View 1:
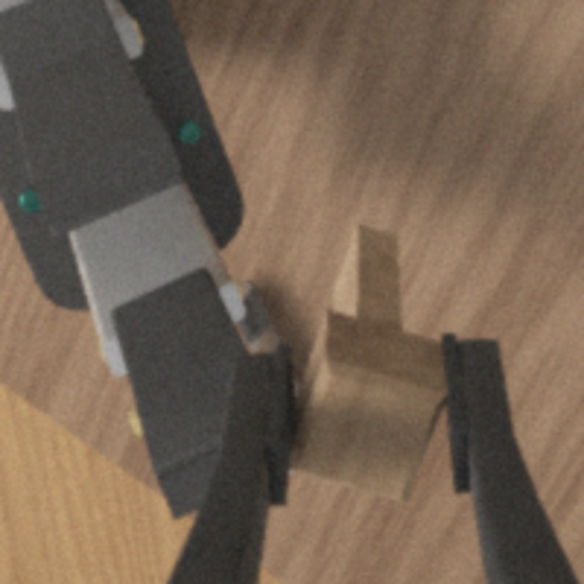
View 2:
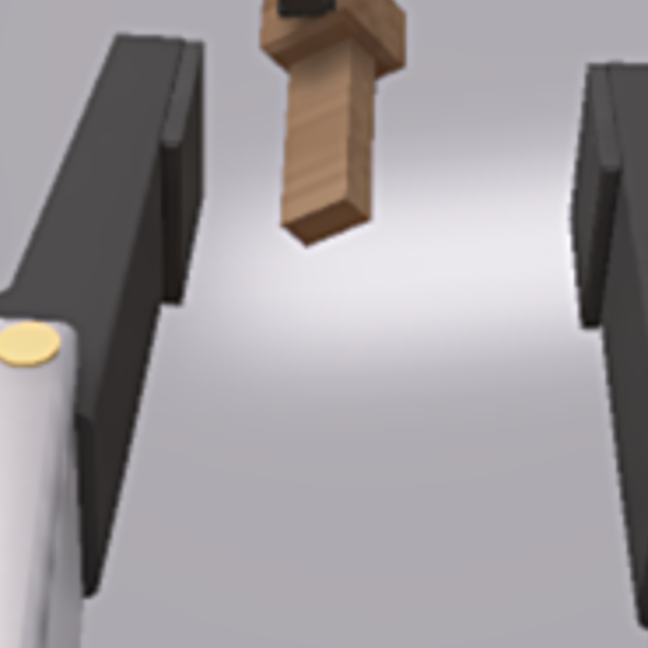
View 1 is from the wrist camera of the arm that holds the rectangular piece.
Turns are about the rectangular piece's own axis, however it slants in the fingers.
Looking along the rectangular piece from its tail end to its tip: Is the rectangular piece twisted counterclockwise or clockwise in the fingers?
Clockwise

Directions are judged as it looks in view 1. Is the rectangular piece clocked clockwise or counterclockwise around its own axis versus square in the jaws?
Clockwise

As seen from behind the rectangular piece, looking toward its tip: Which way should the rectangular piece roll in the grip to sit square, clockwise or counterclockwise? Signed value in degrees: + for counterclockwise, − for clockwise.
+21.8
